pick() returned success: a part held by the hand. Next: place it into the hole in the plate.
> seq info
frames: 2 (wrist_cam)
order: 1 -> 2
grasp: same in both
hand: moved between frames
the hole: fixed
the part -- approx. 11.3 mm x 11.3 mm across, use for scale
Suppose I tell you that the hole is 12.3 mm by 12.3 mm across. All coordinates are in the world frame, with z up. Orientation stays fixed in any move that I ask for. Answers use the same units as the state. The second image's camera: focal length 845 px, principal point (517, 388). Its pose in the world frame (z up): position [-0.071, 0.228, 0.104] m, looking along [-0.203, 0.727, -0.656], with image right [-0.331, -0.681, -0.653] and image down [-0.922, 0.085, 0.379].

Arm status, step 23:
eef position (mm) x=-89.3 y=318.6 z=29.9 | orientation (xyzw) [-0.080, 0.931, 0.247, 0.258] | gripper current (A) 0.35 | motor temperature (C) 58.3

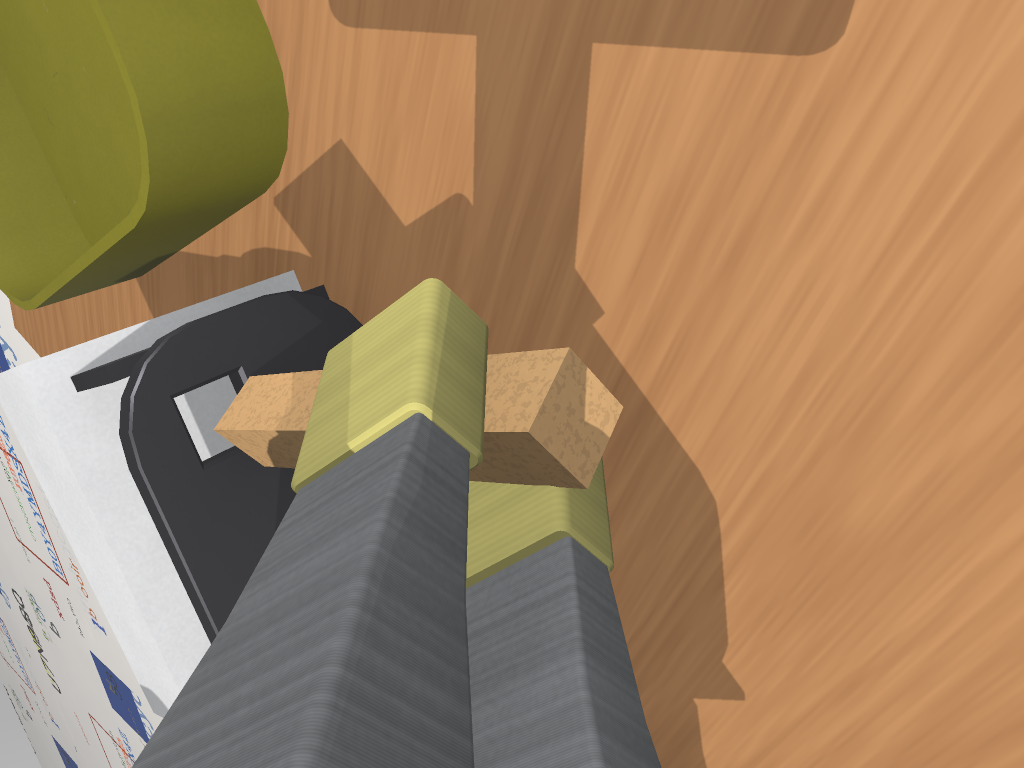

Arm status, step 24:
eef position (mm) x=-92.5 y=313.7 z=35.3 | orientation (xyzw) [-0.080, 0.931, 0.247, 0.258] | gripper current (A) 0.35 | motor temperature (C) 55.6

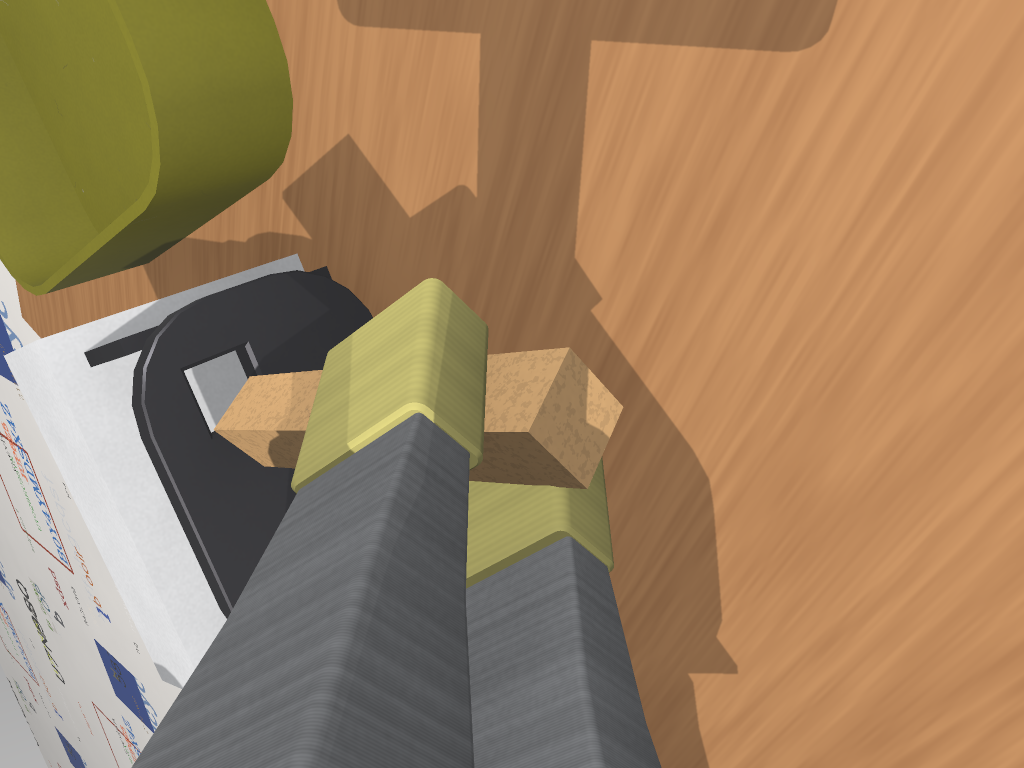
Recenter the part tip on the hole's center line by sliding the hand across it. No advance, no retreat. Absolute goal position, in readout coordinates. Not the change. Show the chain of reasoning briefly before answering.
Now at x=-92.5 y=313.7 z=35.3
Move by x=6.4 y=0.0 z=-0.4
x: -92.5 + 6.4 = -86.1
y: 313.7 + 0.0 = 313.7
z: 35.3 - 0.4 = 34.9
Final answer: x=-86.1 y=313.7 z=34.9
